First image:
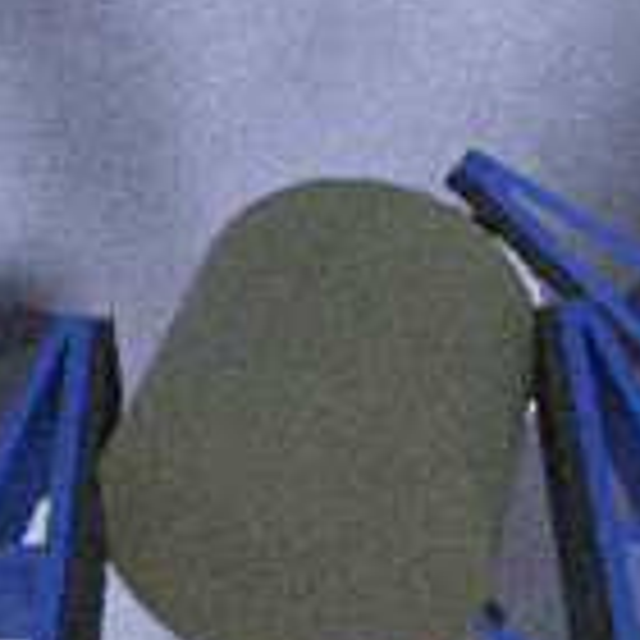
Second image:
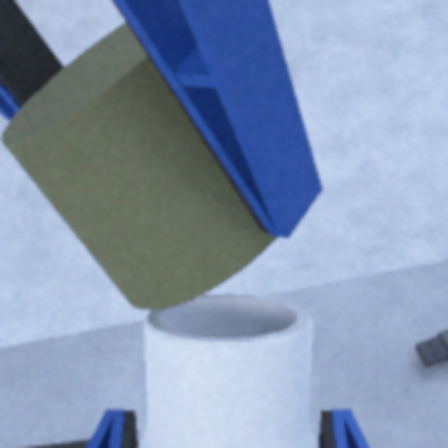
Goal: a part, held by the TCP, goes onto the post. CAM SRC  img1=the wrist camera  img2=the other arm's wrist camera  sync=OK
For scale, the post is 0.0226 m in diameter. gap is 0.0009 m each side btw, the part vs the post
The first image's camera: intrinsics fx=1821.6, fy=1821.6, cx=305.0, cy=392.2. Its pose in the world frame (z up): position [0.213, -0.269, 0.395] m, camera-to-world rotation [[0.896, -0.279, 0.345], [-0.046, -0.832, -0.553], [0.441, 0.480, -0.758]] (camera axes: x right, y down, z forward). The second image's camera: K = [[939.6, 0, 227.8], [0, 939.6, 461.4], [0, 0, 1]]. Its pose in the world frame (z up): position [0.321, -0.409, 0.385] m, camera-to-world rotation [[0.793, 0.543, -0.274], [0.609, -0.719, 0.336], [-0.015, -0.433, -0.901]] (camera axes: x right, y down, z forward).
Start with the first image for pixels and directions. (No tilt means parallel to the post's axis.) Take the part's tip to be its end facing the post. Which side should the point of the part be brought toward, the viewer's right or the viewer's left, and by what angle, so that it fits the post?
The viewer's left, 12°

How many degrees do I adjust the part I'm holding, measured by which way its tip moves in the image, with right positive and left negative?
-12°

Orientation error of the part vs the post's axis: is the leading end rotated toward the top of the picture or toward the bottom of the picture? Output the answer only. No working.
up

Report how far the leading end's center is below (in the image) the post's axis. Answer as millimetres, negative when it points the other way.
-1.6

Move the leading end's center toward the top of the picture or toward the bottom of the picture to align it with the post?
down
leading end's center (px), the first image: (364, 331)
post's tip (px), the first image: (418, 347)
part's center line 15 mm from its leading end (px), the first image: (324, 442)
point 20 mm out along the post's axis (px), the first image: (432, 356)
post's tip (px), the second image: (228, 316)
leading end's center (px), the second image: (213, 239)
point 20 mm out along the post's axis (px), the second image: (228, 160)
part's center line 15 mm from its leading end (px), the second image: (148, 145)
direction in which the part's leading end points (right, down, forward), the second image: [0.53, 0.66, 0.54]
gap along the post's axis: 9.2 mm
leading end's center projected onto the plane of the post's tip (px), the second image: (213, 306)
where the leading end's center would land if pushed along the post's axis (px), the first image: (362, 328)

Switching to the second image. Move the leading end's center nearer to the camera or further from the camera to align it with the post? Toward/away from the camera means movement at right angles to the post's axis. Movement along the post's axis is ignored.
nearer

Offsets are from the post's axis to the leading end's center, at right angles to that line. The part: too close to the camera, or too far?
Too far
